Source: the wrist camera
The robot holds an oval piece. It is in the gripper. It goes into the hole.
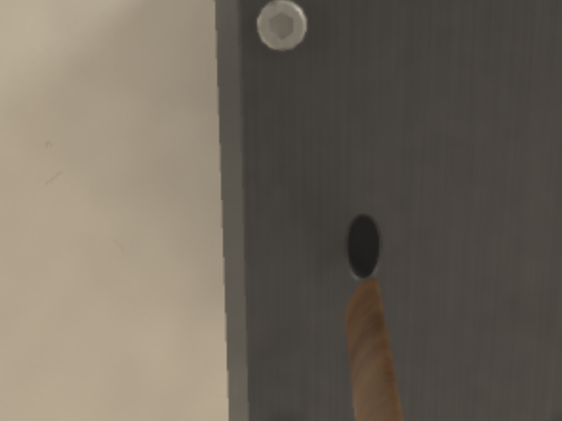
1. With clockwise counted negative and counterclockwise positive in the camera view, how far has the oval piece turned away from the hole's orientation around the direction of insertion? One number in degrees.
-26°
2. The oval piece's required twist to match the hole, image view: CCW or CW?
CCW
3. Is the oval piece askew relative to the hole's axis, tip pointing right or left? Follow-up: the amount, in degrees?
2 degrees left
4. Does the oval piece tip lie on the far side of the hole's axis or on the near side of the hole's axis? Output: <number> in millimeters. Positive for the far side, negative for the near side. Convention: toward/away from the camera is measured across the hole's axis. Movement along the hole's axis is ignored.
+5
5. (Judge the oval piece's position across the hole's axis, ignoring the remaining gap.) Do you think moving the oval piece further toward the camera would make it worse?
No
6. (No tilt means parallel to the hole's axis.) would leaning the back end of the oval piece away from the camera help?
no
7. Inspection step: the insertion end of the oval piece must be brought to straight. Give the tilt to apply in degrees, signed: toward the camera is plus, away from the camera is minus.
-3°
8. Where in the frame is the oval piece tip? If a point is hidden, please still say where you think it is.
(361, 303)
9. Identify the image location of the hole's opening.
(363, 248)
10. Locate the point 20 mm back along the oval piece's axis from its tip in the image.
(371, 369)
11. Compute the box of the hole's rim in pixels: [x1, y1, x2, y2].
[347, 217, 379, 278]
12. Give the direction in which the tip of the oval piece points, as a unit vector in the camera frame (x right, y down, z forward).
[-0.03, -0.43, 0.90]
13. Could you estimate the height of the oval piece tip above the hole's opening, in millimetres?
8
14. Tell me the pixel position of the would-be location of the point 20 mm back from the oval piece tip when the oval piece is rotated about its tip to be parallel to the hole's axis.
(364, 361)
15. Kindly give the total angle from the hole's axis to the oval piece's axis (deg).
4
